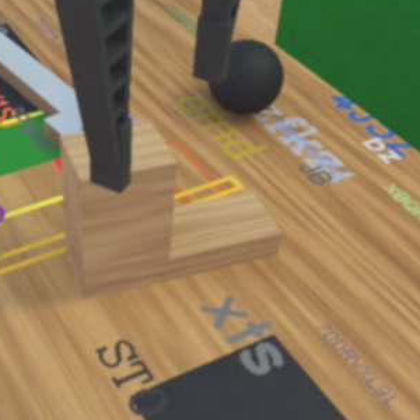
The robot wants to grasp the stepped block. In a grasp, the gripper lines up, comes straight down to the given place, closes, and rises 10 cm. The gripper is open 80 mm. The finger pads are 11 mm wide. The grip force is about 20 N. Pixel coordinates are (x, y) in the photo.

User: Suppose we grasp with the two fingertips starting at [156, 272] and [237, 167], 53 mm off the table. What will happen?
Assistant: The fingers miss it, and close on air.
